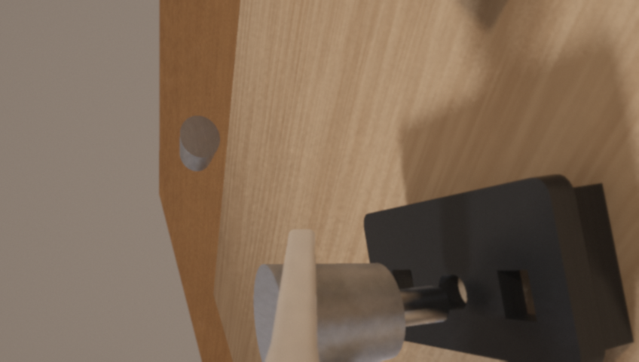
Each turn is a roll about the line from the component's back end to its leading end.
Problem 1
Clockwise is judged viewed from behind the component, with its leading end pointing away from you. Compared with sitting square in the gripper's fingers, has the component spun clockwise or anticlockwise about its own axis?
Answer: Anticlockwise
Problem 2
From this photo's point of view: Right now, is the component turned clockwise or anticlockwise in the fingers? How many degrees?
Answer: 24° anticlockwise
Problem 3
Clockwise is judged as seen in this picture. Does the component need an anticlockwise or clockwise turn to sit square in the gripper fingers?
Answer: Clockwise
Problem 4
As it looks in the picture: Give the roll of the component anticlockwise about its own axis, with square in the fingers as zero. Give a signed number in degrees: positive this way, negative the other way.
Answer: 24
